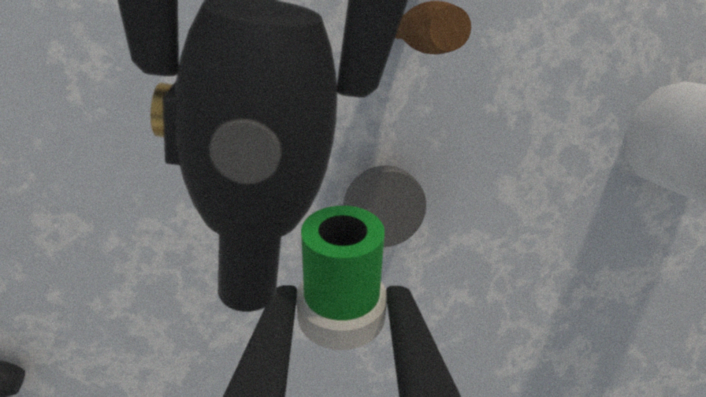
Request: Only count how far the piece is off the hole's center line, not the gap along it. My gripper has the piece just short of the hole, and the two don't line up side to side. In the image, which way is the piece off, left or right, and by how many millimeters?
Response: Left, 17 mm
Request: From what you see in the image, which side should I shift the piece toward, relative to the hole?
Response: The right
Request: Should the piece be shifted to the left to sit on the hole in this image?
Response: No
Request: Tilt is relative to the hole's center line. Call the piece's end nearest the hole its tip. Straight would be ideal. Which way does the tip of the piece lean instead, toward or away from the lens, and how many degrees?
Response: Toward the lens, 3°
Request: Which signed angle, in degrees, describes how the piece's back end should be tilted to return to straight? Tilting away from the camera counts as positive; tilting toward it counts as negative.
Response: -3°
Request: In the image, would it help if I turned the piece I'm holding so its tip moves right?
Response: Yes
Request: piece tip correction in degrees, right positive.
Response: 8
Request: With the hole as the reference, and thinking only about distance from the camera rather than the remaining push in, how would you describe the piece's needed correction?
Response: Further from the camera
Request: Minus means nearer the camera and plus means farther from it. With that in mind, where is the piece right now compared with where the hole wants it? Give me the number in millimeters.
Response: -15 mm
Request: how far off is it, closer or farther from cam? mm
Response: closer, 15 mm
